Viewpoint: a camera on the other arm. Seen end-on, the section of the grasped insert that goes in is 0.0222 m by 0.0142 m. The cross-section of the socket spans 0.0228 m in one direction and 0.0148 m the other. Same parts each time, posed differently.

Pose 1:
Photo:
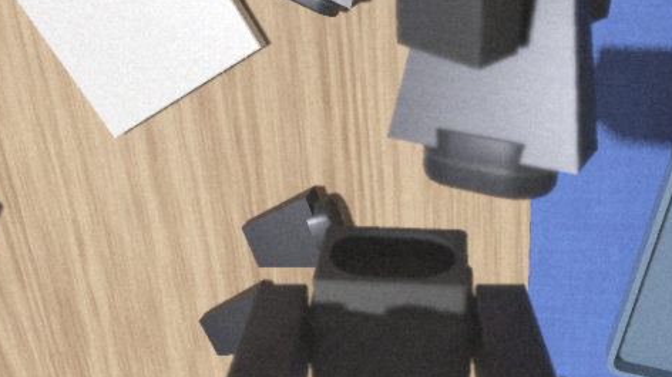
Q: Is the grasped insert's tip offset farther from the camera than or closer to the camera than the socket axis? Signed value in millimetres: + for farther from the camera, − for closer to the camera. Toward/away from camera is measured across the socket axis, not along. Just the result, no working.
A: -1.4

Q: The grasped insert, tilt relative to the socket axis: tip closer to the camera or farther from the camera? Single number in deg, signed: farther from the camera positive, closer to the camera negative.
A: -7

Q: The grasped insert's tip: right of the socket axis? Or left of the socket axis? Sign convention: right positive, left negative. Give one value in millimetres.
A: 15.7

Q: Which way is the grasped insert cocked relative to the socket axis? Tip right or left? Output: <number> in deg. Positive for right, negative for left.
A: -2

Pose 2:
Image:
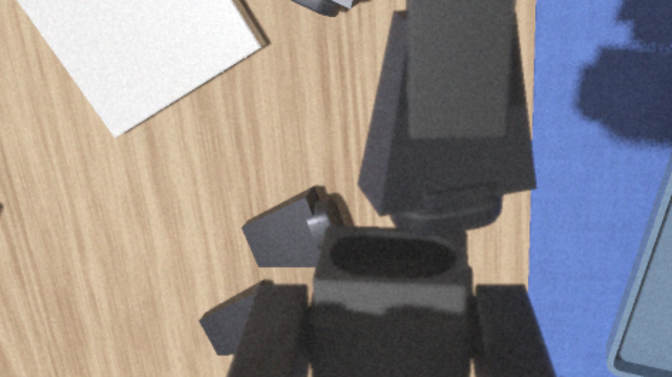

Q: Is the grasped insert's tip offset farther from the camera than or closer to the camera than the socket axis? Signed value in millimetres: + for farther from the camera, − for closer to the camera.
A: 13.0

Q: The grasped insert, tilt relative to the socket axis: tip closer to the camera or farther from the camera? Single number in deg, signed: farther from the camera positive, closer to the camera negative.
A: -1

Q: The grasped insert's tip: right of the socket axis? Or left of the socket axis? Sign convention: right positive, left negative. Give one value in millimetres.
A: 9.5

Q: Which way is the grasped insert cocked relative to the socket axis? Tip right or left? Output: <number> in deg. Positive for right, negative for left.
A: 0

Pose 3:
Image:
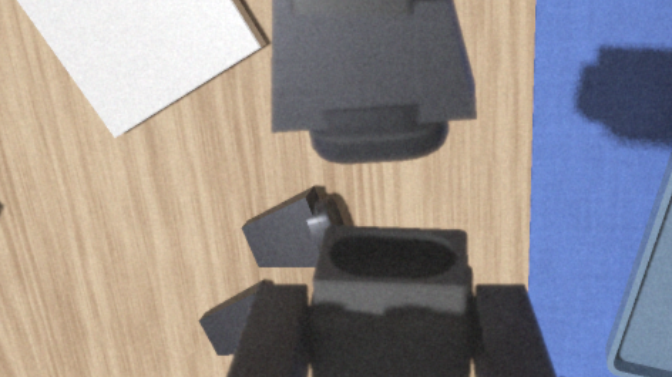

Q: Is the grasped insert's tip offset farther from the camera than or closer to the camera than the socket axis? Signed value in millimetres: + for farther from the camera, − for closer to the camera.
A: -0.8

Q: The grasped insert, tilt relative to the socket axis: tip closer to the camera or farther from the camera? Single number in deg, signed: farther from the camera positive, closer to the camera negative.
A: 2

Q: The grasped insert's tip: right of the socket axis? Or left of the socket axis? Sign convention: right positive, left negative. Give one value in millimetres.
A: -2.0

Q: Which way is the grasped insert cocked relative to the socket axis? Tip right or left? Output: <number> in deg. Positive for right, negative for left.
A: 6

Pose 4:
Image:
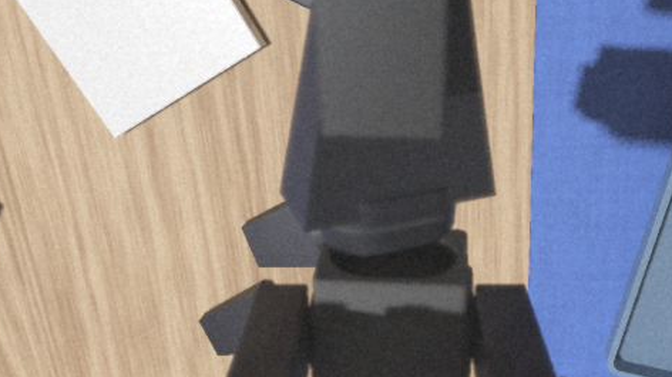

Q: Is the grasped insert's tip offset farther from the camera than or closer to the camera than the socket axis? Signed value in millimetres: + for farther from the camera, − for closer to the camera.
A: -9.6

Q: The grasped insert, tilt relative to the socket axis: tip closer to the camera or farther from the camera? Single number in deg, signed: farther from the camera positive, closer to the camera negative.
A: -1

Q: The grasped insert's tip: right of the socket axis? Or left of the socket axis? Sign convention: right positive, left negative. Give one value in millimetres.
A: -1.0

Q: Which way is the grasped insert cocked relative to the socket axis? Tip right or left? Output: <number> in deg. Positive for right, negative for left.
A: -1

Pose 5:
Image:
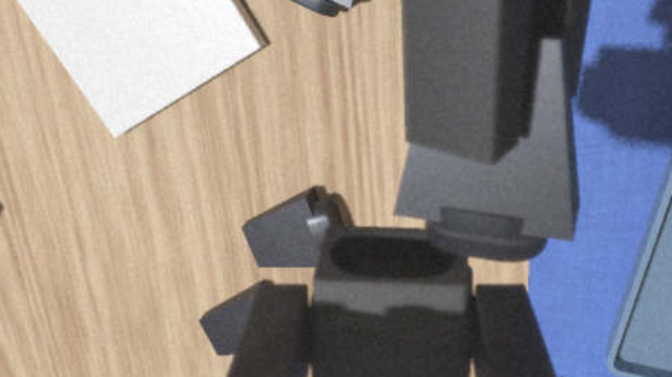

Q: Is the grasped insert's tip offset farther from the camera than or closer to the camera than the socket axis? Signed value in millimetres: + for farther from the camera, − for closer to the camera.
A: 4.6

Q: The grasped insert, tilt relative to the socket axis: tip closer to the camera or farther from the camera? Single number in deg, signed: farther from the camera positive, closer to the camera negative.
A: 0

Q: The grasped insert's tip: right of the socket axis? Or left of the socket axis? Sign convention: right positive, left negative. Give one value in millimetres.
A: 16.4

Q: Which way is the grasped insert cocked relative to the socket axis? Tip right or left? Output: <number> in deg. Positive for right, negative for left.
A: 0

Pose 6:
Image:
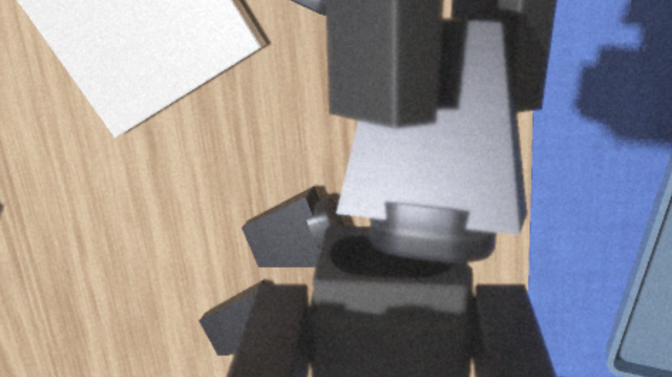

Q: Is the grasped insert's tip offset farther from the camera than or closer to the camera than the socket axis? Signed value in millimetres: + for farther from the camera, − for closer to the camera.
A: -0.6

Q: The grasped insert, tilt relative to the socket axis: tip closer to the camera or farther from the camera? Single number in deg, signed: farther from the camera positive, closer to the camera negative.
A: -15

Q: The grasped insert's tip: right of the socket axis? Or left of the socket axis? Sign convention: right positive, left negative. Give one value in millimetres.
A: 6.8

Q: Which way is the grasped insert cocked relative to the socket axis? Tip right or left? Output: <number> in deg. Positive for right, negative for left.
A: -2

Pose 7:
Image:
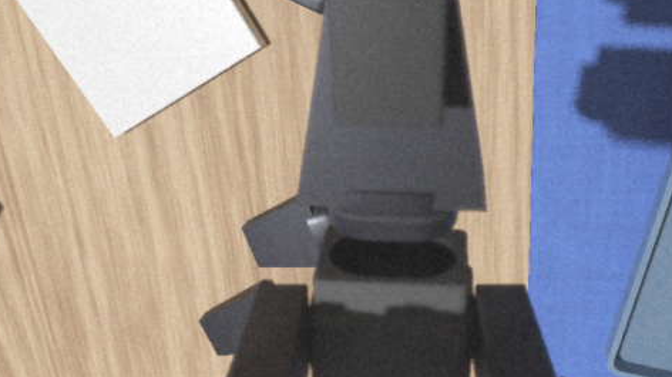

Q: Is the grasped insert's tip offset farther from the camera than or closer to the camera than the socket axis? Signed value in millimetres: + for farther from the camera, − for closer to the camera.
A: 0.0

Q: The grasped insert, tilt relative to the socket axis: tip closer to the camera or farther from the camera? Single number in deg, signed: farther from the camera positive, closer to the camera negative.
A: 0

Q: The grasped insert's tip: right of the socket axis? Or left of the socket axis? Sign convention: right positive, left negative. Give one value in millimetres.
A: 0.0

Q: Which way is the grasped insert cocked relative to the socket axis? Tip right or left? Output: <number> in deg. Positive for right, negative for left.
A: 0

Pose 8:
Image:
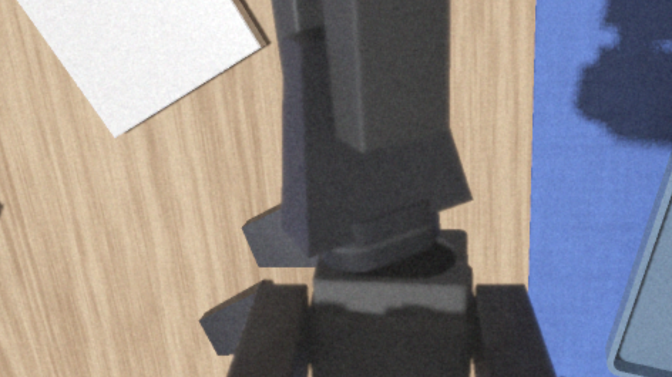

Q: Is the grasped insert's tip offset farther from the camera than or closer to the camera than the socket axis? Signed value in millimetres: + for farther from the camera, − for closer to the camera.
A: 0.2

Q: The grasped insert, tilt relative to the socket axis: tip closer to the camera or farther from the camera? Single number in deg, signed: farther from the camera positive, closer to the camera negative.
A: -4

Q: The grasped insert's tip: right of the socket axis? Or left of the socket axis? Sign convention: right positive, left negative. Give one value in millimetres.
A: -2.0

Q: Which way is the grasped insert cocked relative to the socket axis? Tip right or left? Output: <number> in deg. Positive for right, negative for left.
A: 7
